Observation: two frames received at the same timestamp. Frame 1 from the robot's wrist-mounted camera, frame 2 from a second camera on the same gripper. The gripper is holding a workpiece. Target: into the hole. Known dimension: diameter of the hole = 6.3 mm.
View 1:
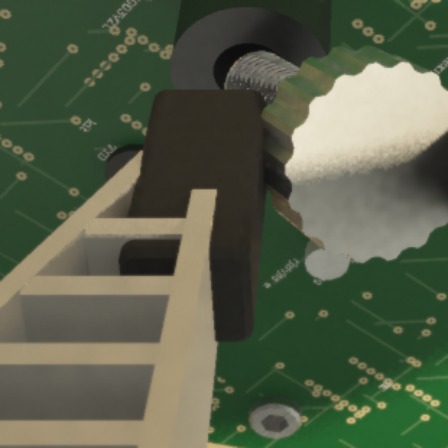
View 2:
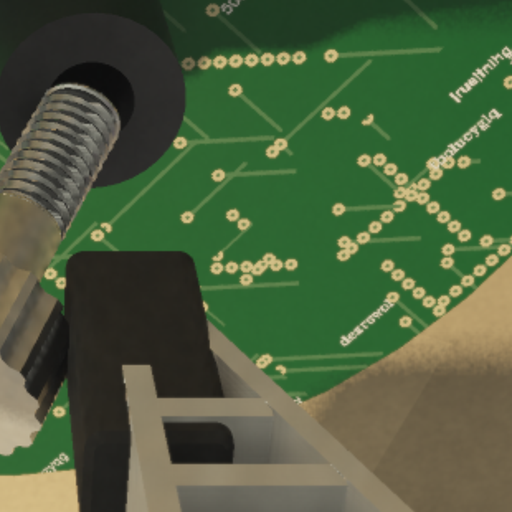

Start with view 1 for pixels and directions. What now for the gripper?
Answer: Tilt the workpiece's tail end 21° left and 26° away from the camera, pivoting on its leading end. Move the workpiece 0.6 mm left. Then guide it straight in.
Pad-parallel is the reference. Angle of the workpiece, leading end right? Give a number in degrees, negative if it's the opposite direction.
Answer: -24
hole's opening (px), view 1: [249, 73]
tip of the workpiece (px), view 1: [256, 84]
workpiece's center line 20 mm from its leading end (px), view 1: [353, 145]
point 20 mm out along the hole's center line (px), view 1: [233, 234]
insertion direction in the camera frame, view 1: [0.00, -0.60, 0.80]
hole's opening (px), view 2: [90, 102]
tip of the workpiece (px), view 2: [82, 112]
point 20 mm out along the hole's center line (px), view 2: [114, 235]
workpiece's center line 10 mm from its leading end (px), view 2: [27, 212]
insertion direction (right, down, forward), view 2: [0.00, -0.47, 0.88]
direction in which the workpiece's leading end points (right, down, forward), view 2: [0.41, -0.71, 0.57]
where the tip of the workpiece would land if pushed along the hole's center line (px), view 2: [81, 103]
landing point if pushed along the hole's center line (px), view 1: [257, 72]
